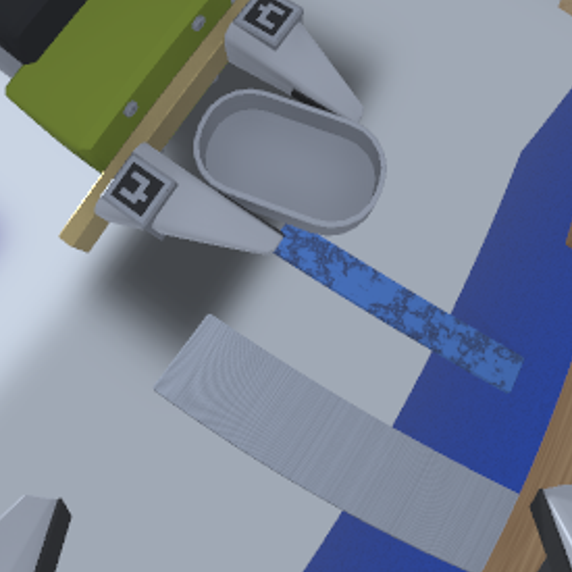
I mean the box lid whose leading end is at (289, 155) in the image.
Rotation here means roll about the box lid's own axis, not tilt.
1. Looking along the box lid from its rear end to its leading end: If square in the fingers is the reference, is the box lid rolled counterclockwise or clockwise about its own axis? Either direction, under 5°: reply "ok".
Clockwise
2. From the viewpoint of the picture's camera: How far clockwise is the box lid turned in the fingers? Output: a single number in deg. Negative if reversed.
-13
